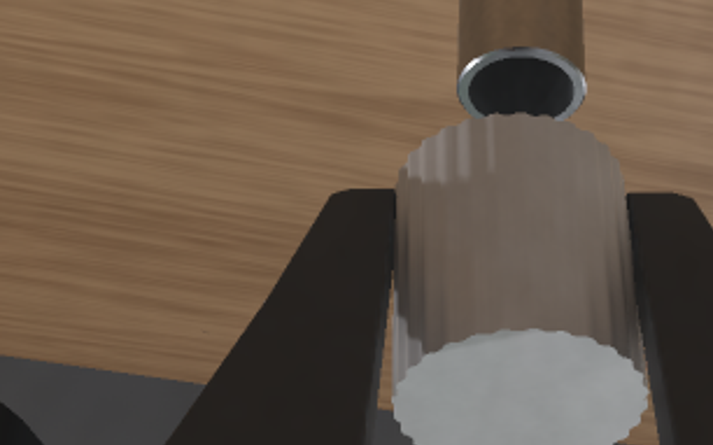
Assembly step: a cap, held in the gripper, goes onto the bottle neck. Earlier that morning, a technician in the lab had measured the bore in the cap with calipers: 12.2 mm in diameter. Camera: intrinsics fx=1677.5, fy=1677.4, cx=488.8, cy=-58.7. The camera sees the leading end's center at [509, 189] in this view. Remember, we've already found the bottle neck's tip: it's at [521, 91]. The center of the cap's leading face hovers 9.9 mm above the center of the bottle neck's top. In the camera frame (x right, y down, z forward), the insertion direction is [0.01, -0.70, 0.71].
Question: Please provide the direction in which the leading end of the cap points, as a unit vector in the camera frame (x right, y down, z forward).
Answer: [-0.03, -0.67, 0.74]

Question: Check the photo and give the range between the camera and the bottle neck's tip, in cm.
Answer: 13.2 cm

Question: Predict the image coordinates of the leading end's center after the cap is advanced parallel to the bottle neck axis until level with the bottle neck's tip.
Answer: [509, 87]

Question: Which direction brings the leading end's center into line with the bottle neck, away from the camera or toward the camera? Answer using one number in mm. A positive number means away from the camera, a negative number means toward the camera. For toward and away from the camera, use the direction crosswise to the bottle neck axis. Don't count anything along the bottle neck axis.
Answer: 0.6

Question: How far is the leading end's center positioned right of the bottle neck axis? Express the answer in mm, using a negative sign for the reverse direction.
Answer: -0.9

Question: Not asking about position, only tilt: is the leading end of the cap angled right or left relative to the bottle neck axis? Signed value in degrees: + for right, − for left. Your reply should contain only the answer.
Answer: -2
